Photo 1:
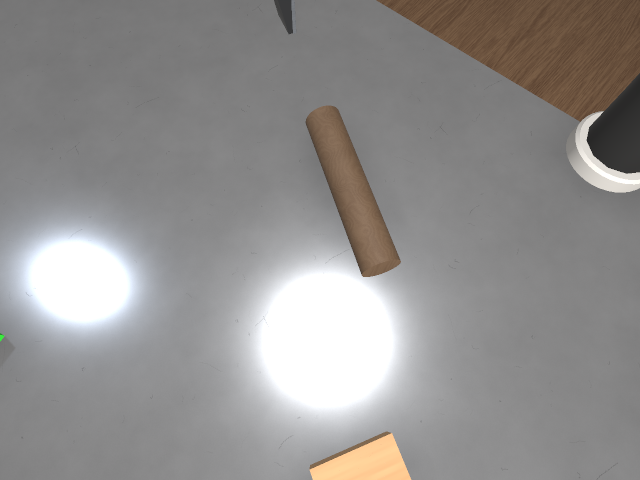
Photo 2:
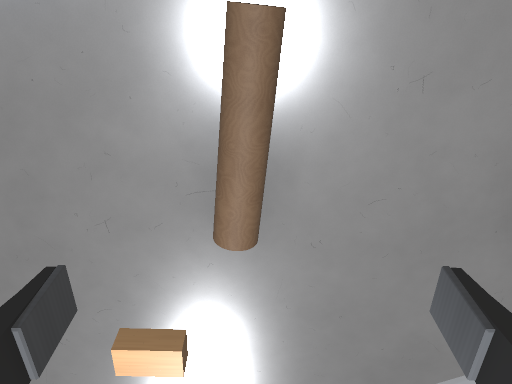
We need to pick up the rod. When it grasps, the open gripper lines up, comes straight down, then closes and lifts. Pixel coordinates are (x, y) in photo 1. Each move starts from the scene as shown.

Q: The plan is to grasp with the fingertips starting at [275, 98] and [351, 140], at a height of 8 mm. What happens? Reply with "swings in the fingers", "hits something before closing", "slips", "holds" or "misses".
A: hits something before closing

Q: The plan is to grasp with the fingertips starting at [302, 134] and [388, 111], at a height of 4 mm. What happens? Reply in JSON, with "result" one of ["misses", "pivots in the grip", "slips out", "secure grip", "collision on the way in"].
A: {"result": "secure grip"}

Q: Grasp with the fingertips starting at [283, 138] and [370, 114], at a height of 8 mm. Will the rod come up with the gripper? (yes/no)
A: yes
